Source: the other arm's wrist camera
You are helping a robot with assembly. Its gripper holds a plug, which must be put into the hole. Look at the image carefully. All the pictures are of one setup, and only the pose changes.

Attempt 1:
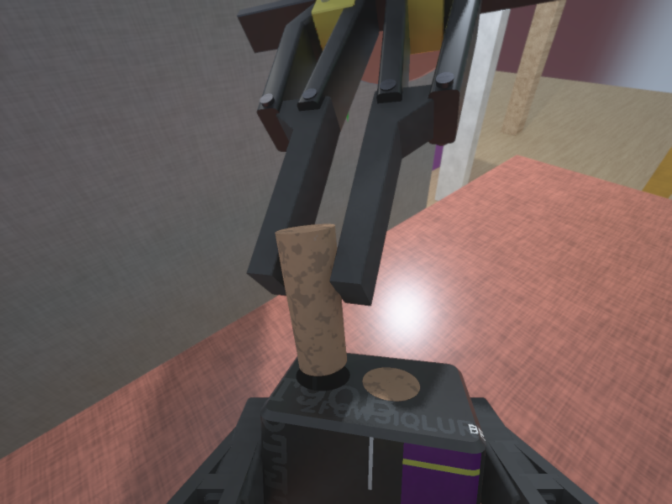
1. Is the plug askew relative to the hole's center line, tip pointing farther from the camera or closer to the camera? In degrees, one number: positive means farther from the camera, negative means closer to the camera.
2
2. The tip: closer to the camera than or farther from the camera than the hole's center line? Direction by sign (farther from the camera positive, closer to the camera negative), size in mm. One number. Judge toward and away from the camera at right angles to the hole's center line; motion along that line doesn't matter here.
0
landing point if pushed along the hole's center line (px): (323, 374)
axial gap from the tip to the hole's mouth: 4 mm

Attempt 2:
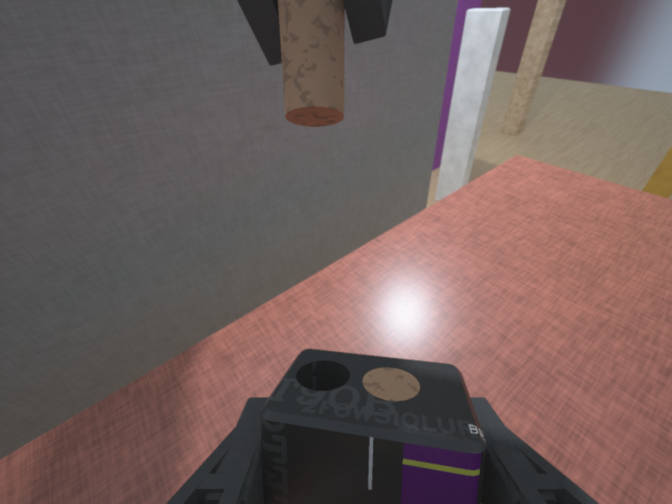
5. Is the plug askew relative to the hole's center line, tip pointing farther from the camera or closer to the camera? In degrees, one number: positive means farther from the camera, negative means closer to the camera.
-4
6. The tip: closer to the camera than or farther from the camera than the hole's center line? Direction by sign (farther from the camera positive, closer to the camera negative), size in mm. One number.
-4
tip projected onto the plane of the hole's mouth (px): (316, 383)
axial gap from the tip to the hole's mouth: 60 mm

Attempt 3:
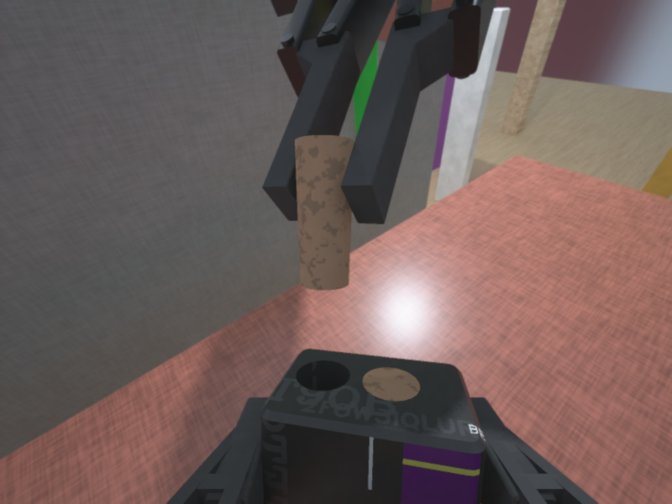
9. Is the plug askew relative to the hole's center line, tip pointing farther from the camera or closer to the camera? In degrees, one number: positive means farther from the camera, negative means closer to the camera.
0
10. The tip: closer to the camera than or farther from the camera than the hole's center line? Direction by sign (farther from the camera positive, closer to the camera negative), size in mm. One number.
3
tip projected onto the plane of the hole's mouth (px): (324, 368)
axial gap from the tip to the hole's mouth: 23 mm

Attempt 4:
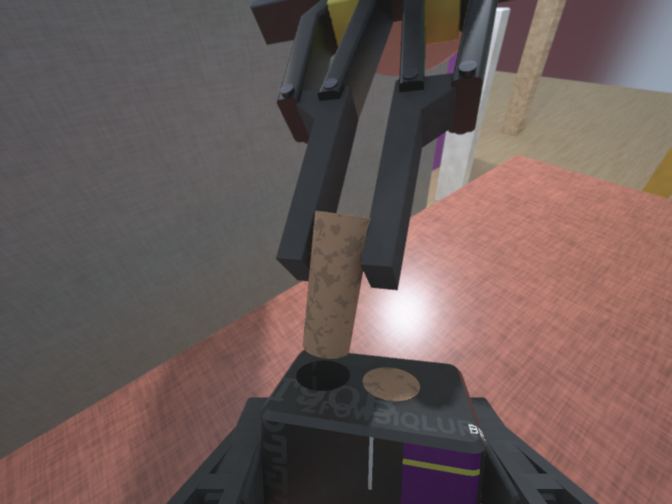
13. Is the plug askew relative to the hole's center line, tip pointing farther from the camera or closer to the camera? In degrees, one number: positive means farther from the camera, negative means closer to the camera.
-2
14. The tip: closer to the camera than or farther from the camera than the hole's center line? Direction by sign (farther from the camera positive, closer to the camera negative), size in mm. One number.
1
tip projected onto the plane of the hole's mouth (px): (326, 371)
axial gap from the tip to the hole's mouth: 7 mm

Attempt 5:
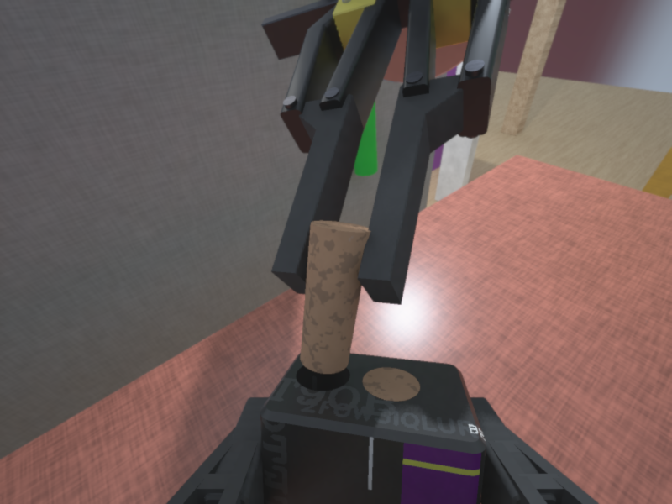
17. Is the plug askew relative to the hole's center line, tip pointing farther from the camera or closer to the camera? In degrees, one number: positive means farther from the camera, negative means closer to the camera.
4
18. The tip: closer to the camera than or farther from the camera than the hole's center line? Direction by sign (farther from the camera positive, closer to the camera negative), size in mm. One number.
0
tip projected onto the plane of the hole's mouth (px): (324, 374)
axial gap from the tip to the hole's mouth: 4 mm

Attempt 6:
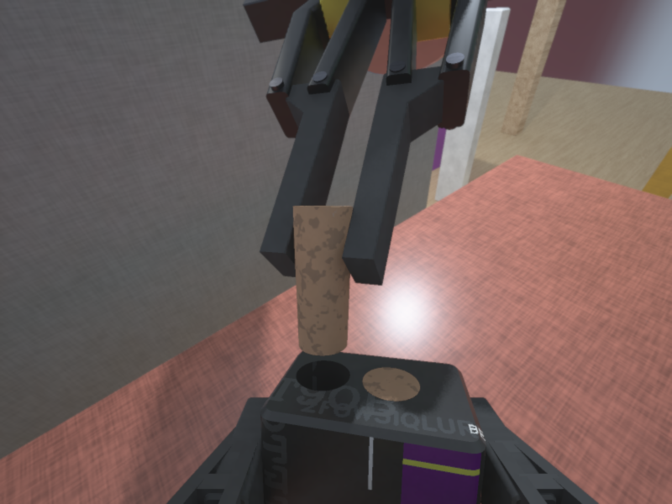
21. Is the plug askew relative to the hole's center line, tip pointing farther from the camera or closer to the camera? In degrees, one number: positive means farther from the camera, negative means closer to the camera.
0
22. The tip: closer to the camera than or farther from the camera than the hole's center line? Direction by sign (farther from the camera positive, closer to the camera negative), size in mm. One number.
0
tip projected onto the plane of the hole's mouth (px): (323, 374)
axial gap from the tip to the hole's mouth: 8 mm

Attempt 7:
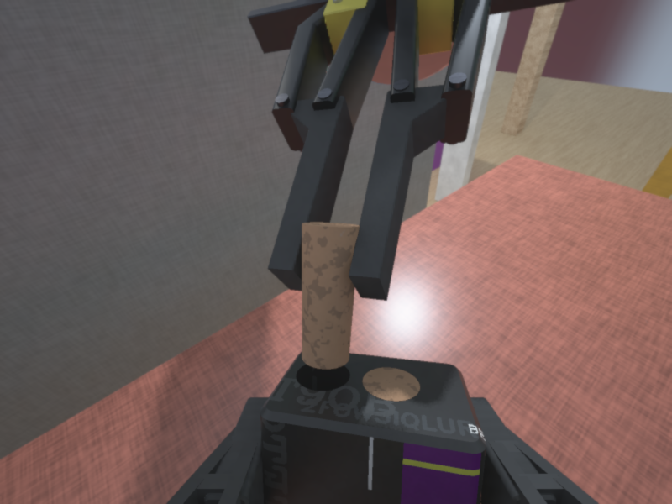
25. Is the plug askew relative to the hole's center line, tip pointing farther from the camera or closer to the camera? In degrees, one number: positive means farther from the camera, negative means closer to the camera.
0
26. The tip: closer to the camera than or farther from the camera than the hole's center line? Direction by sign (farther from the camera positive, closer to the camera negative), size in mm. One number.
1
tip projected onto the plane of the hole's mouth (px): (325, 371)
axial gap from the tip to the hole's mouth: 4 mm

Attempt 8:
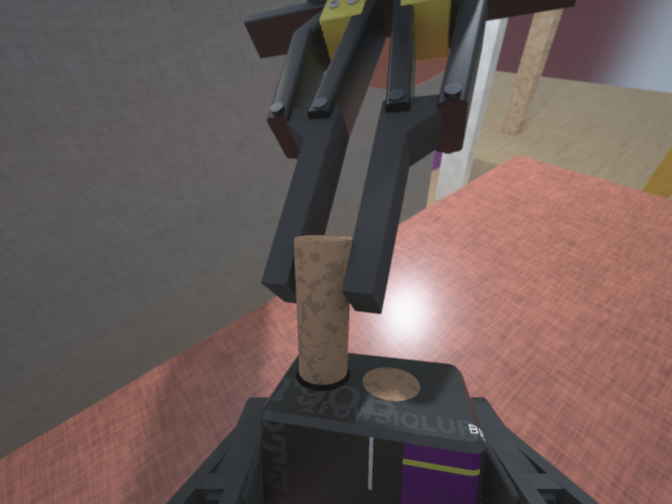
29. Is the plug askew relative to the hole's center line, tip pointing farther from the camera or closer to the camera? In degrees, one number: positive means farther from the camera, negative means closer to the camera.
0
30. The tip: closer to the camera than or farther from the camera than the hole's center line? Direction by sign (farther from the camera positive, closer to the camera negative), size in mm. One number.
0
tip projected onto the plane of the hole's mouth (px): (323, 374)
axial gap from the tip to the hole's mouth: 1 mm
